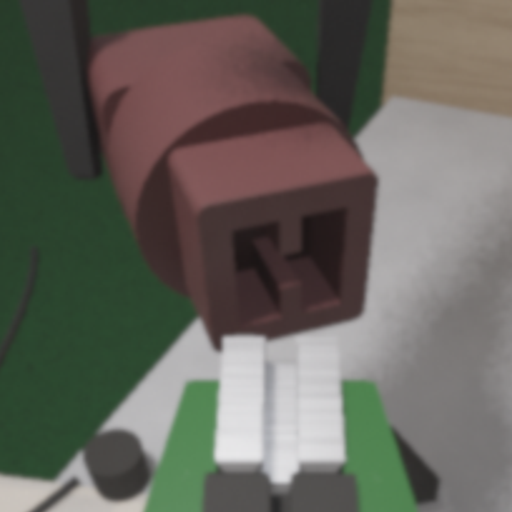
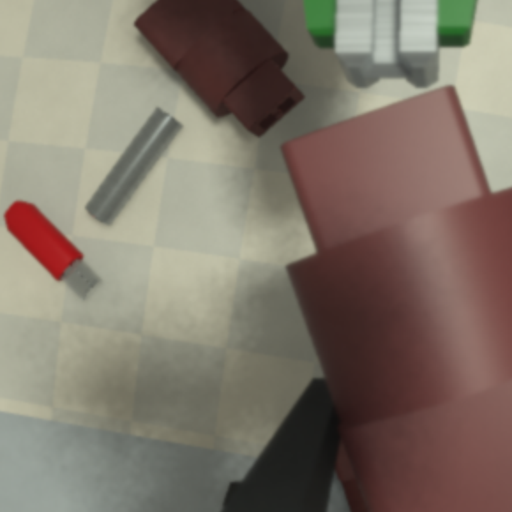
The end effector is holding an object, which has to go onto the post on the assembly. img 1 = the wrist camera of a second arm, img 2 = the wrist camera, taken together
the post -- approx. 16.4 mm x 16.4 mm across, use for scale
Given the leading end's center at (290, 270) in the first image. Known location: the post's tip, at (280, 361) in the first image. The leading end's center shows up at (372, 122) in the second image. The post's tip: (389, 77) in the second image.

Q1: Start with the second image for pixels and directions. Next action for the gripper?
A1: Swing the object's rear end 20° left and 7° toward the camera, pivoting on its leading end. Shift the object 2.4 mm right and 9.2 mm away from the camera. Then push it straight on.
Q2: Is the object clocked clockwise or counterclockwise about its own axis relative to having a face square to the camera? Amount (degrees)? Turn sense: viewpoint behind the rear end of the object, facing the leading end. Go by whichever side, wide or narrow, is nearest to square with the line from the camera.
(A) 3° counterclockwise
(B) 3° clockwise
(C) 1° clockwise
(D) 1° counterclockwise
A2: A
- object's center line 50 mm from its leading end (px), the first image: (206, 134)
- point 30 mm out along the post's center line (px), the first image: (280, 232)
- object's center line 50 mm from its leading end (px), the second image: (473, 415)
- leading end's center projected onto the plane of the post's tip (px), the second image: (374, 60)
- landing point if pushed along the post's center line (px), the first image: (291, 321)
